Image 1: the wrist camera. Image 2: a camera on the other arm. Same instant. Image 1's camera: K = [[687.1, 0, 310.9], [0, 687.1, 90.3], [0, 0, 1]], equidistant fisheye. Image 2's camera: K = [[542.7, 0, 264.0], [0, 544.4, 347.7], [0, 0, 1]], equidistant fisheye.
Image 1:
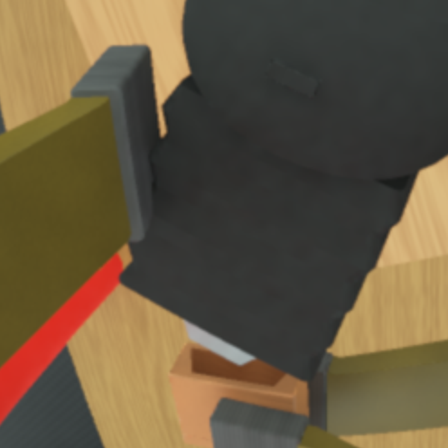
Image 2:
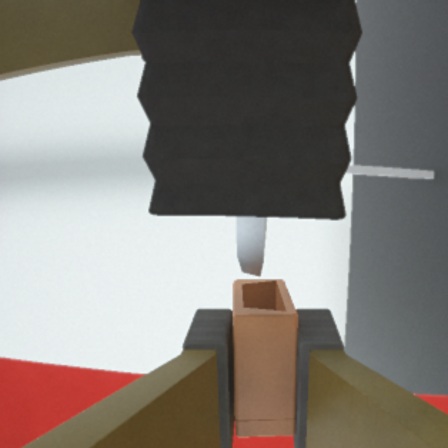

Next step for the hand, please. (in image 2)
Swing the held insert's back end 22 degrees to the far side, pivoting on its tip. Roll it 5 degrees counterclockwise, as seen from its back end. Shift the held insert 1.7 mm right and 2.9 mm to the near side. Then guide it straight in.
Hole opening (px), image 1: (237, 367)
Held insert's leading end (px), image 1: (218, 346)
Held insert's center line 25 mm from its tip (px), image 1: (251, 264)
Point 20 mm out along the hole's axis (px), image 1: (227, 297)
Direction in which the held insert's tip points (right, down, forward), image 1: [-0.33, 0.84, 0.43]
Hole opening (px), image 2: (261, 294)
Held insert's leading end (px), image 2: (253, 256)
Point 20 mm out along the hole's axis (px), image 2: (261, 192)
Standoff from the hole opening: 7.2 mm
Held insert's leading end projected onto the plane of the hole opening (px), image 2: (253, 290)
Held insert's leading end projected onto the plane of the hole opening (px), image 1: (221, 370)

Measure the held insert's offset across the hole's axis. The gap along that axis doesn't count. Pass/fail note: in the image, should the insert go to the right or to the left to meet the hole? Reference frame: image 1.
To the right

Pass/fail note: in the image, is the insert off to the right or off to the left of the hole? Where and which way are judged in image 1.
Off to the left
